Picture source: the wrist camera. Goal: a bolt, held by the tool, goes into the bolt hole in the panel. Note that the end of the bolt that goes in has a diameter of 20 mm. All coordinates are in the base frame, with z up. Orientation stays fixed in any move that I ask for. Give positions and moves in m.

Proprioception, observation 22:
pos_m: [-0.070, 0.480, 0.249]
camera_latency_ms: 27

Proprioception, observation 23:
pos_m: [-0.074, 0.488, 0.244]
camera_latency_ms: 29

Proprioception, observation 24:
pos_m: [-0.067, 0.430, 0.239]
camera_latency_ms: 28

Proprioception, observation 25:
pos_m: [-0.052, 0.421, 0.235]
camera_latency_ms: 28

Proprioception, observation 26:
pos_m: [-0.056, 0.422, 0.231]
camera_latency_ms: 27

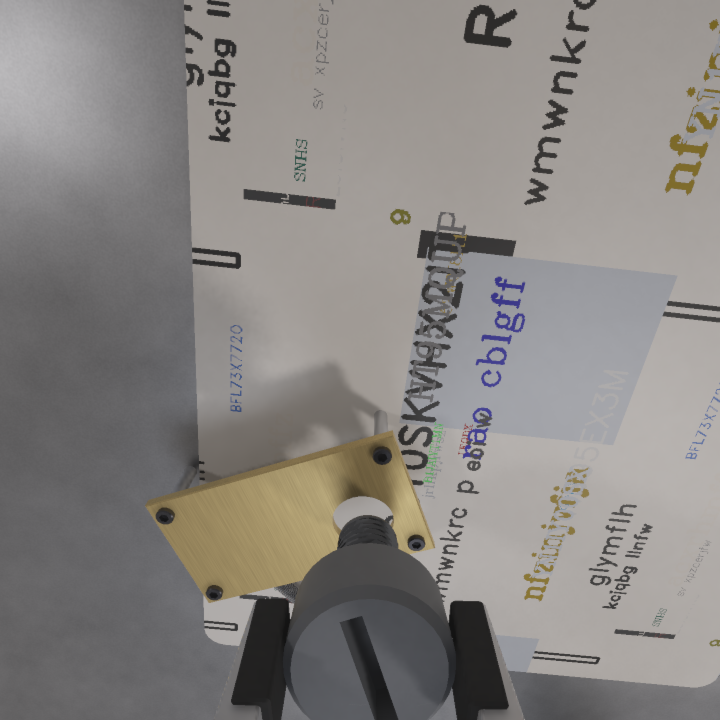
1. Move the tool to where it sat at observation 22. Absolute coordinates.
[-0.070, 0.480, 0.249]
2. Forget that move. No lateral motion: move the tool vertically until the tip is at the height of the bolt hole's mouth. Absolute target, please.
[-0.056, 0.422, 0.222]
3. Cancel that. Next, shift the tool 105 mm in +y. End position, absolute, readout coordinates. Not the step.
[-0.056, 0.527, 0.231]
